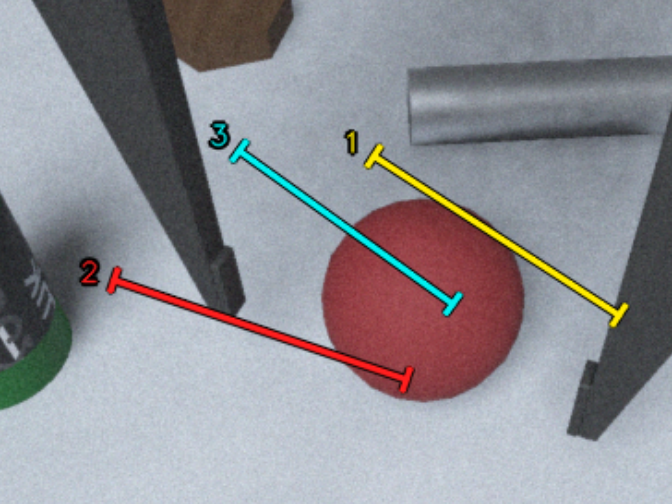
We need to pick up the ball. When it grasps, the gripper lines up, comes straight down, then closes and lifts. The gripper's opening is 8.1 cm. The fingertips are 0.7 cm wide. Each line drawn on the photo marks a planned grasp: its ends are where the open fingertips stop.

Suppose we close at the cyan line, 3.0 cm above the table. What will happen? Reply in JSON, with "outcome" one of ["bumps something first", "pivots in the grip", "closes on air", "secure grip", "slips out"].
{"outcome": "bumps something first"}
